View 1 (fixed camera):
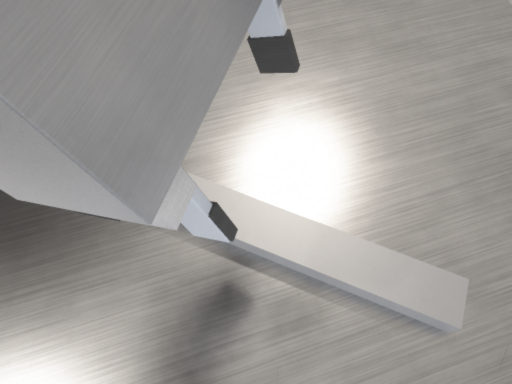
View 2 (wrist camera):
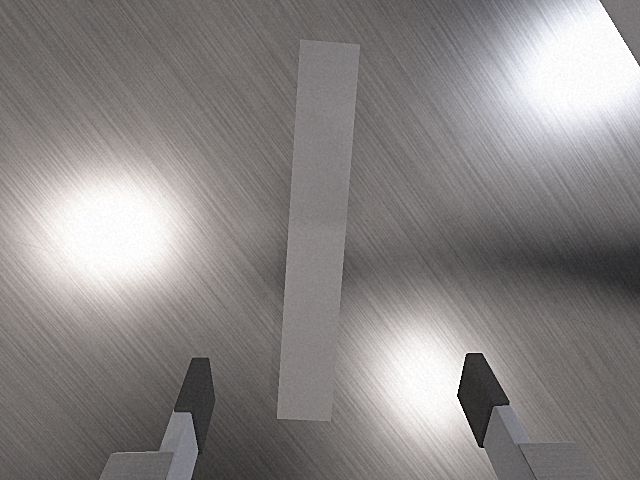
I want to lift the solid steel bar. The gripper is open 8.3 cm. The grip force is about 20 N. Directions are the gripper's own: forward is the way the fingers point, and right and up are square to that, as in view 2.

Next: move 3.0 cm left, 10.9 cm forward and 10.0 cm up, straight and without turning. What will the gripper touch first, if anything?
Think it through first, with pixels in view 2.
Path of the gripper's tip: (338, 377) to (263, 41)
Height above the table: 12.3 cm to 5.5 cm
Nothing is in the way.
Answer: Nothing

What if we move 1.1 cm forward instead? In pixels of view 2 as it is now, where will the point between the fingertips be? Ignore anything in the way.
(335, 353)

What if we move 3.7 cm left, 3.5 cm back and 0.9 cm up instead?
(196, 457)

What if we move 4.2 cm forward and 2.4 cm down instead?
(329, 347)

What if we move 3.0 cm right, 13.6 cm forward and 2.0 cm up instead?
(371, 187)
